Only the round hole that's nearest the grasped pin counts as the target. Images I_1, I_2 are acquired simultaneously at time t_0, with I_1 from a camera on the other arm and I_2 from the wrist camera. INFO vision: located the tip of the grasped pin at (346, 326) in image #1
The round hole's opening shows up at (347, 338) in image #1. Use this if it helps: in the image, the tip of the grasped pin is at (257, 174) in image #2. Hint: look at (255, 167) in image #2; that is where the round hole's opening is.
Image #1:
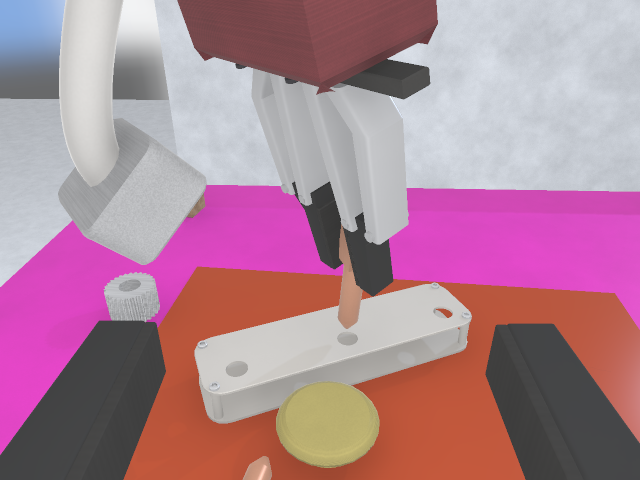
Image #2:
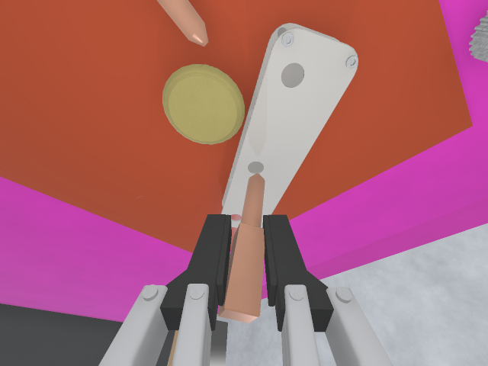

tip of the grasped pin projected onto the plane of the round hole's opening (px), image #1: (346, 337)
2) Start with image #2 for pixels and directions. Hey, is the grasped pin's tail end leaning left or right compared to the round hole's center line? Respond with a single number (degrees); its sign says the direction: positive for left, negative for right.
+7
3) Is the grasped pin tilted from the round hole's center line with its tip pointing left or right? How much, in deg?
right, 7°
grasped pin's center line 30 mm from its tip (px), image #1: (352, 285)
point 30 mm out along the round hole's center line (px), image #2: (257, 199)
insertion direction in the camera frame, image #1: [0.00, 0.88, 0.48]
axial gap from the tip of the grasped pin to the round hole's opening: 7.6 mm
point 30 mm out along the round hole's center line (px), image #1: (348, 294)
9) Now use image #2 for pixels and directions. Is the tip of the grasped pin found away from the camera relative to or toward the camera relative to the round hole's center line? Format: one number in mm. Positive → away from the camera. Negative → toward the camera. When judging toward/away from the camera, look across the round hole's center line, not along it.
+0.1
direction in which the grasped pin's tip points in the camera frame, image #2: [0.14, -0.68, 0.72]
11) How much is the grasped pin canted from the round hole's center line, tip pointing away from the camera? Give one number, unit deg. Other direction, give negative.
+1
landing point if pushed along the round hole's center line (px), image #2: (257, 167)
